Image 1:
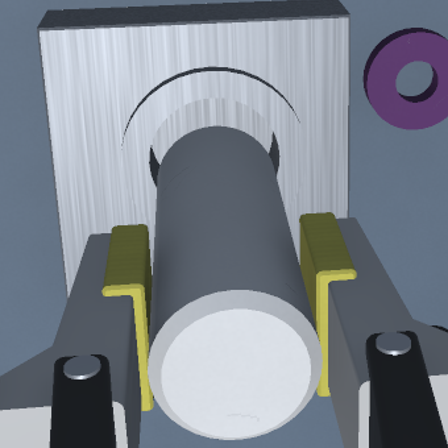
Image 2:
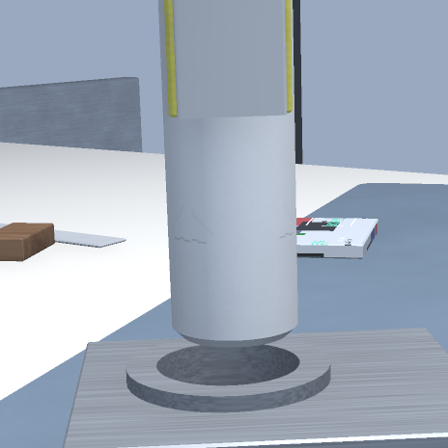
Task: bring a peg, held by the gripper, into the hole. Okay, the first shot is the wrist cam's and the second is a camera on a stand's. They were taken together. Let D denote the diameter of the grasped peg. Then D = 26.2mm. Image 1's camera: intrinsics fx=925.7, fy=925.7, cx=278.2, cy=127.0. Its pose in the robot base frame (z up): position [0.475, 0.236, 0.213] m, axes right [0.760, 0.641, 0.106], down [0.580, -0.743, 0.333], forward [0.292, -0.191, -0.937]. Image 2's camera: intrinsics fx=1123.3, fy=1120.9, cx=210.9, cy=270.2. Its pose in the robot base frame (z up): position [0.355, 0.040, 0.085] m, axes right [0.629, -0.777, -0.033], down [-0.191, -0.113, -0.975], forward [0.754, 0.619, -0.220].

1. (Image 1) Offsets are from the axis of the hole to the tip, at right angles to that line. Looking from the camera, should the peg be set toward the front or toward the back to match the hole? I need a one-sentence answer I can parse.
It should be set toward the front.
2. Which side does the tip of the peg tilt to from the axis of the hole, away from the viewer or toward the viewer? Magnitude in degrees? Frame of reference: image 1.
0°
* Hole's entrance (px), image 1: (214, 160)
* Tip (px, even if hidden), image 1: (216, 178)
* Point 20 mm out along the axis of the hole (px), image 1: (218, 194)
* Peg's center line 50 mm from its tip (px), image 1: (227, 288)
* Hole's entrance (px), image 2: (228, 362)
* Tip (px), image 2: (235, 332)
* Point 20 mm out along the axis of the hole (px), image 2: (225, 269)
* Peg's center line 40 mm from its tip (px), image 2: (229, 140)
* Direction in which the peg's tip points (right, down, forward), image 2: [0.03, 0.97, 0.22]
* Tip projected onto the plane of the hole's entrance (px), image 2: (236, 362)
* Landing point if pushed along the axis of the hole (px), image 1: (215, 167)
